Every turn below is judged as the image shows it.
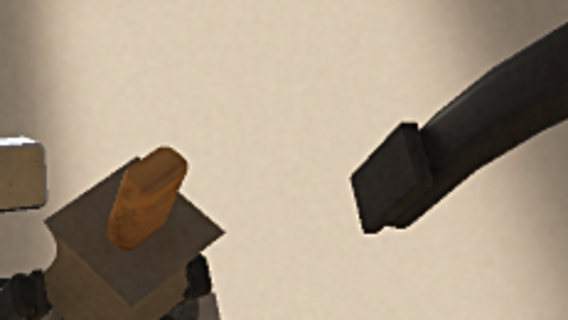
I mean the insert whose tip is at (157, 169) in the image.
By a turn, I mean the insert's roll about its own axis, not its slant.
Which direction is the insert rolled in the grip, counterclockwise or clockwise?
counterclockwise
